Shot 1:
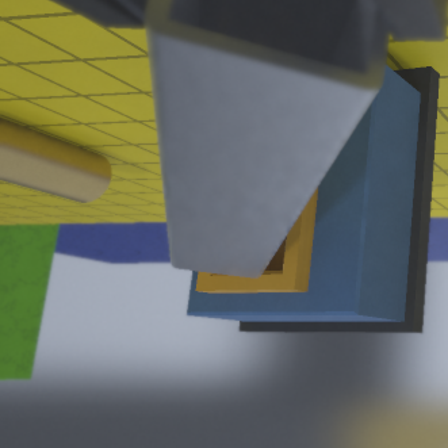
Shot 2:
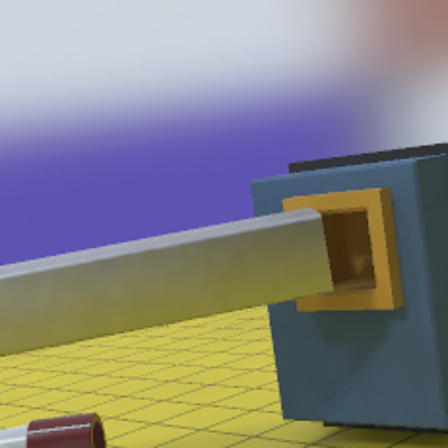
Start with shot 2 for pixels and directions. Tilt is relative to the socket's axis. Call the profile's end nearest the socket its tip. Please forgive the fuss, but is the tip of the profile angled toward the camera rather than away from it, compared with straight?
Yes
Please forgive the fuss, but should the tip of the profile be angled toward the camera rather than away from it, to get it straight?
No
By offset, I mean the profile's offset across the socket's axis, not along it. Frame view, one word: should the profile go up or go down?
down
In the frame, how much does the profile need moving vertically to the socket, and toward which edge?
2.1 mm, toward the bottom edge
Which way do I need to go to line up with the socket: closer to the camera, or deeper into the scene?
Deeper into the scene.
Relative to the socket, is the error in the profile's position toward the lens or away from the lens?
Toward the lens
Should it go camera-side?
No.
